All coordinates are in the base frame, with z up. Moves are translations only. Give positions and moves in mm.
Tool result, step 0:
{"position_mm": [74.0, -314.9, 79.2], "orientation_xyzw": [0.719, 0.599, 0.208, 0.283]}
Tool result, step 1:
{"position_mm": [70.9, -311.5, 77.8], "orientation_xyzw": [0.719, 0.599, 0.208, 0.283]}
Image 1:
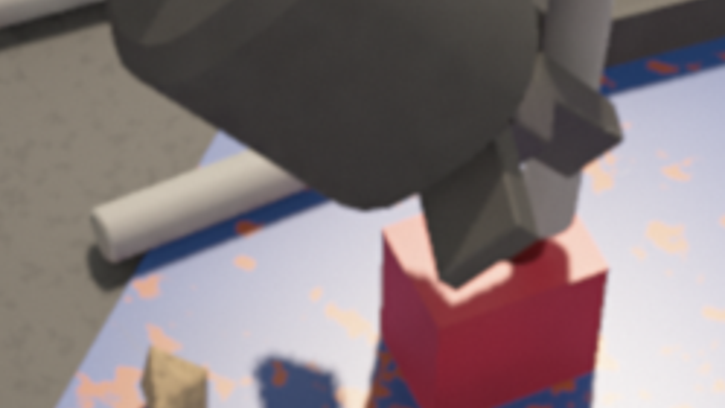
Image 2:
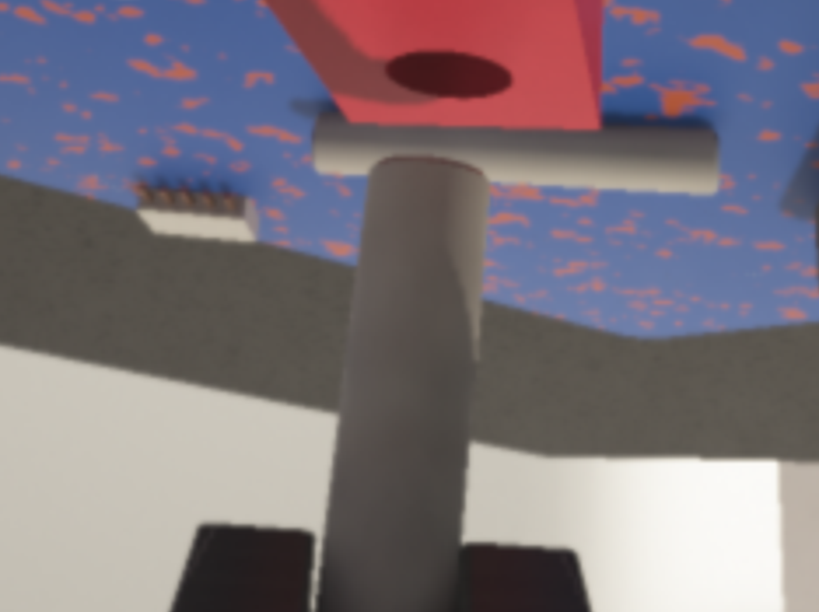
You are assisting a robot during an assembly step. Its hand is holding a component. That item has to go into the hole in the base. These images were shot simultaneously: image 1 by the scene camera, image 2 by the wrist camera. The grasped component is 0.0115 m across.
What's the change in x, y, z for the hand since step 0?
[-3.1, 3.4, -1.4]
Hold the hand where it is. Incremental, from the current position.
[0.0, 0.0, 0.0]
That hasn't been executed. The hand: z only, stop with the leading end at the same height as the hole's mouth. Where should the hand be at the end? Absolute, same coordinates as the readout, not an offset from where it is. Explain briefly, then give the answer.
Now at [70.9, -311.5, 77.8]
Move by [0.0, 0.0, -7.6]
x: 70.9 + 0.0 = 70.9
y: -311.5 + 0.0 = -311.5
z: 77.8 - 7.6 = 70.2
Answer: [70.9, -311.5, 70.2]
